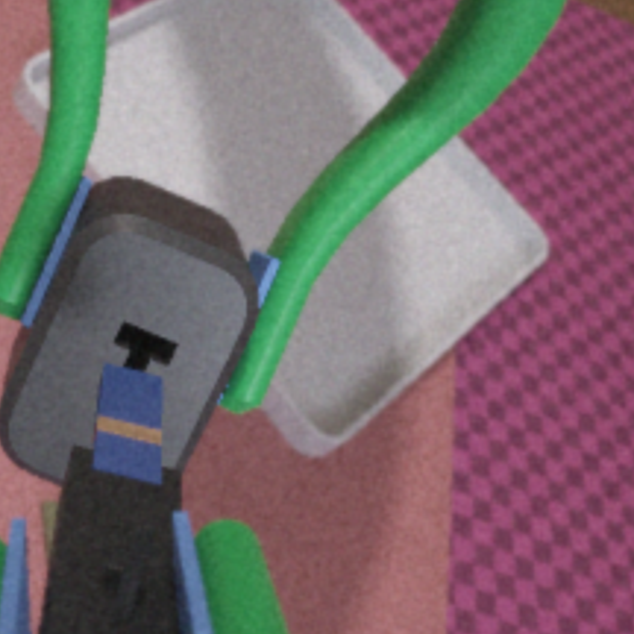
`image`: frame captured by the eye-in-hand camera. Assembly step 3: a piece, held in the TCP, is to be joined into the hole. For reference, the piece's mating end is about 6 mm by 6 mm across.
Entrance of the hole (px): [138, 358]
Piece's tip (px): [126, 394]
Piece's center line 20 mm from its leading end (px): [118, 509]
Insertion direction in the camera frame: [0.01, -0.23, 0.97]
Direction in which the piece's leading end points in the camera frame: [0.06, -0.35, 0.93]
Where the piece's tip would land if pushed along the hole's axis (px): [125, 342]
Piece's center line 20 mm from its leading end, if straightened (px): [129, 482]
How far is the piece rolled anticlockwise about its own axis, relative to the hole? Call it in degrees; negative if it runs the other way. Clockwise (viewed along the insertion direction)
10
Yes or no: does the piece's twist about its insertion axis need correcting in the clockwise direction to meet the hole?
Yes
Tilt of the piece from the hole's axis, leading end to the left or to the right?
Right
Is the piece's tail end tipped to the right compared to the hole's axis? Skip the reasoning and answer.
No
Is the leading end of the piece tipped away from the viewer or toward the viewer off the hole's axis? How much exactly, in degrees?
7° toward
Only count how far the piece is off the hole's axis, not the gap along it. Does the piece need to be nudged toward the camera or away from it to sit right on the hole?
Away from it
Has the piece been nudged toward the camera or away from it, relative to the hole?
Toward it
